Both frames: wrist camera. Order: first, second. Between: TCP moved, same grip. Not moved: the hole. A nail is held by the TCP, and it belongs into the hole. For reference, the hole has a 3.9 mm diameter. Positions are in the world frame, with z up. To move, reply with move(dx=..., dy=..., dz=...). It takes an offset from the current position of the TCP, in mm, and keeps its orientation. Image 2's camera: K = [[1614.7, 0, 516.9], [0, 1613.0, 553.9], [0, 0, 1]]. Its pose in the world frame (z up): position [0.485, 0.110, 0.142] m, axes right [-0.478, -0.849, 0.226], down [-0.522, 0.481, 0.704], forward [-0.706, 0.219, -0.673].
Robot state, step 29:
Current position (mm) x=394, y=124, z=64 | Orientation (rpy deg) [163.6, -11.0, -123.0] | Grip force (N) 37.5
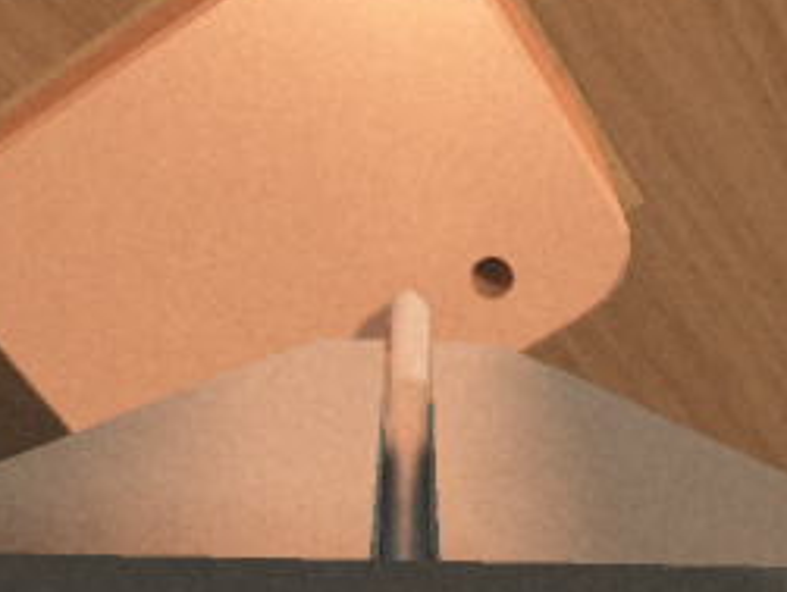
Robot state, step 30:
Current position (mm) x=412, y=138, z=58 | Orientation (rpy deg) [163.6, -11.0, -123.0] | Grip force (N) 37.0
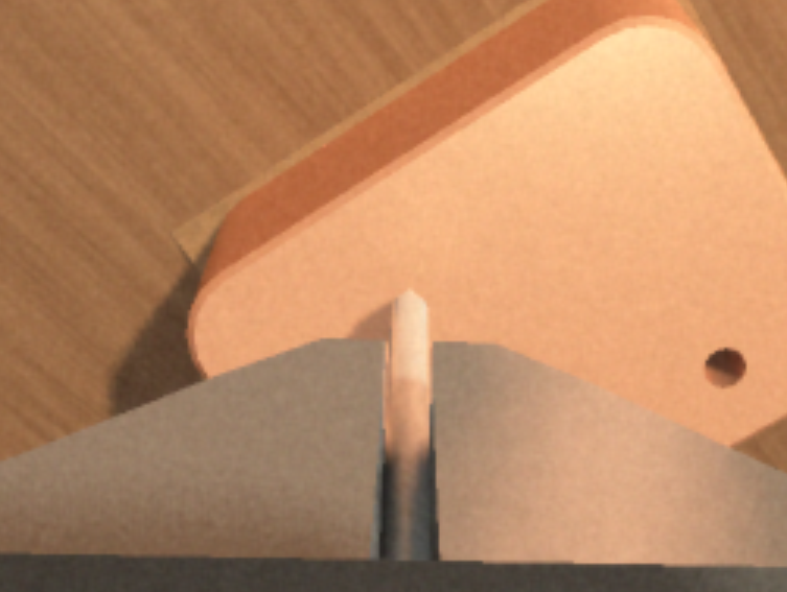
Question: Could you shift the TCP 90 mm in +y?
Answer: move(dx=0, dy=90, dz=0)
